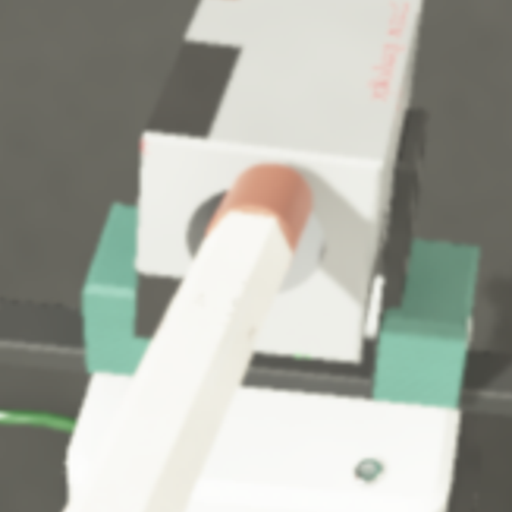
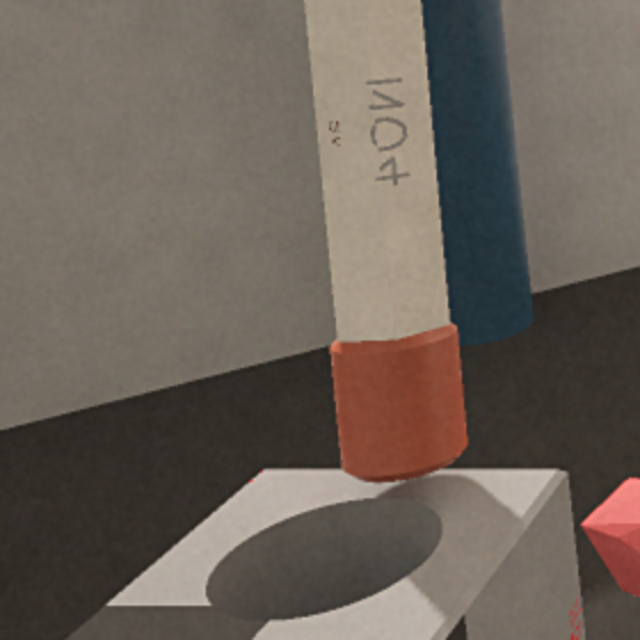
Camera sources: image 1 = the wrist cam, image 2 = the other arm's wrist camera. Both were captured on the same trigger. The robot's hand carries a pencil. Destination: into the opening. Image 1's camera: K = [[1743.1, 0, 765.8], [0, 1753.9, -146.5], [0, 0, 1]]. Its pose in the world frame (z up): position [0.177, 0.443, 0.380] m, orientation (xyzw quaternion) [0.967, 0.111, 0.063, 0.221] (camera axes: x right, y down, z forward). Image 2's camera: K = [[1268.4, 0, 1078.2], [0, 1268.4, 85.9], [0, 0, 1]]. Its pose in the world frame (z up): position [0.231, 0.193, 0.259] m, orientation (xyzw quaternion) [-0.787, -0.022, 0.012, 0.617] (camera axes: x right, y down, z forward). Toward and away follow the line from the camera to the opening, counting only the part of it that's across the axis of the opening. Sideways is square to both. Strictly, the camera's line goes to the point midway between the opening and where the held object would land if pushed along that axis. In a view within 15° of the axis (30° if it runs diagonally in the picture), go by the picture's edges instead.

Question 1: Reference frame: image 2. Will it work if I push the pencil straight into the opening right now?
No. Swing the pencil's tail end 3 degrees left and 9 degrees toward the camera, pivoting on its leading end. Shift the pencil 7.1 mm left and 7.3 mm toward the camera. Then slide it straight in.
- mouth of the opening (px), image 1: [255, 242]
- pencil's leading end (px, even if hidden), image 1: [273, 196]
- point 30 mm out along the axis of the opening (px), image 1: [203, 408]
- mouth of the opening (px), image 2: [328, 554]
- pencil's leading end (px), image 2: [407, 465]
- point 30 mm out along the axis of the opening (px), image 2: [277, 231]
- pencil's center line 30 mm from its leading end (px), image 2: [377, 150]
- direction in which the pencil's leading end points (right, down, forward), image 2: [0.05, 1.00, 0.09]
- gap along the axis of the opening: 2.9 mm
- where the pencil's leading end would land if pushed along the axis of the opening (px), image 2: [410, 492]
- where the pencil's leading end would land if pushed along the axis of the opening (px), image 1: [277, 182]
